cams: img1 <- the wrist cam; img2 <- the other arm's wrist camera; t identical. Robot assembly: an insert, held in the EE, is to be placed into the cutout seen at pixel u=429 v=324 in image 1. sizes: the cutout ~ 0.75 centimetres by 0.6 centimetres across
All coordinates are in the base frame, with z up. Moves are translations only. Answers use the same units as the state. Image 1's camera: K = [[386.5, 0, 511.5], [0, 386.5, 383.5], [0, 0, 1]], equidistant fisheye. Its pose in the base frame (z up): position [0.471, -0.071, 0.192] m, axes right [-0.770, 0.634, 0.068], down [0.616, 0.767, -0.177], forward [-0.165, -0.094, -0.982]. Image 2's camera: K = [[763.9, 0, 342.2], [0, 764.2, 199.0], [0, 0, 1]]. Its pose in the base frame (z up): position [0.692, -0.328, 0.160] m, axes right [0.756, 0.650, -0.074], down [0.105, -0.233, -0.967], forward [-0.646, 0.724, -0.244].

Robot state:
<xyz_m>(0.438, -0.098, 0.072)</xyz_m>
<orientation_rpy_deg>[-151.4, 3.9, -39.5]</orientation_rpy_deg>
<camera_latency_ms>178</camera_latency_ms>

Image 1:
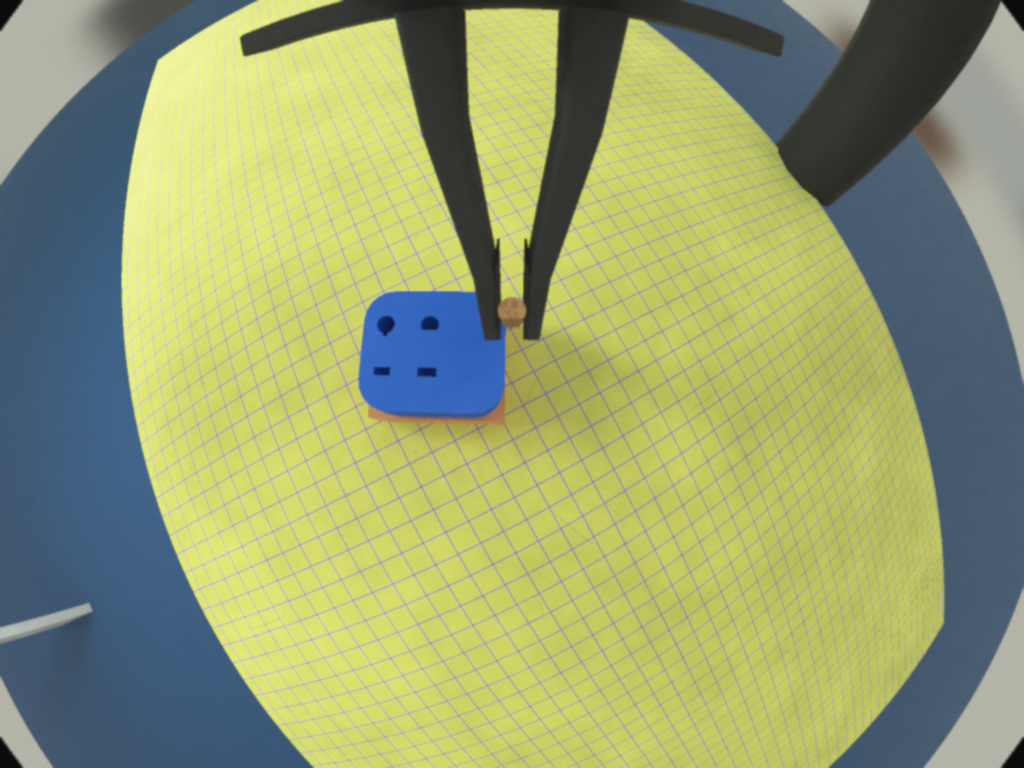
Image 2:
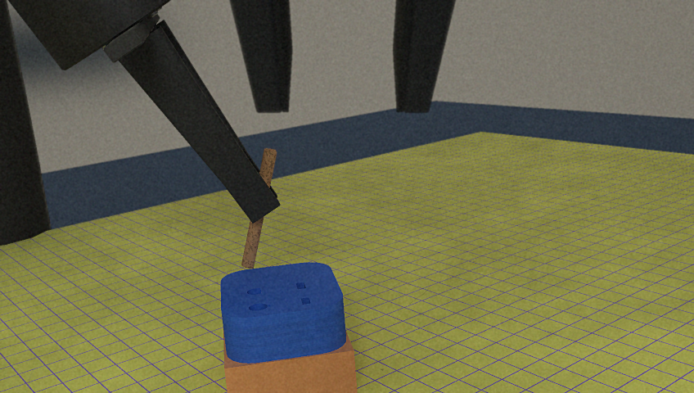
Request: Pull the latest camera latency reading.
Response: 178 ms

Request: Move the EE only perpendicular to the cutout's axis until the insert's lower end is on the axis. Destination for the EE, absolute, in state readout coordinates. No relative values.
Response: (0.464, -0.118, 0.072)

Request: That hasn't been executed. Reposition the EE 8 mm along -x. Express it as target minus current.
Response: (-0.008, 0.000, 0.000)
